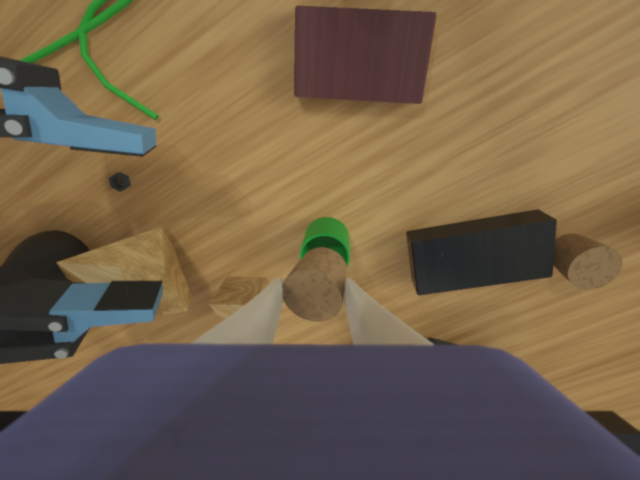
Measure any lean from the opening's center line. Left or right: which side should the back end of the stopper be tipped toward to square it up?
Right
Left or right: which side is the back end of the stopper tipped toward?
Left
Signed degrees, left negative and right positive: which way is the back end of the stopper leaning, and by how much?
-10°
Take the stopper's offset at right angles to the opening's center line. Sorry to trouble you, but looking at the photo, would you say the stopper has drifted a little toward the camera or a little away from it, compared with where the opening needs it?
toward
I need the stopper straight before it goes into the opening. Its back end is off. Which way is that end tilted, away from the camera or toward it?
Away from the camera.
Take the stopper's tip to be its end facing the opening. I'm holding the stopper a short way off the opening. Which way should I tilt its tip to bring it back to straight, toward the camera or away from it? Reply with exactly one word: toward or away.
away
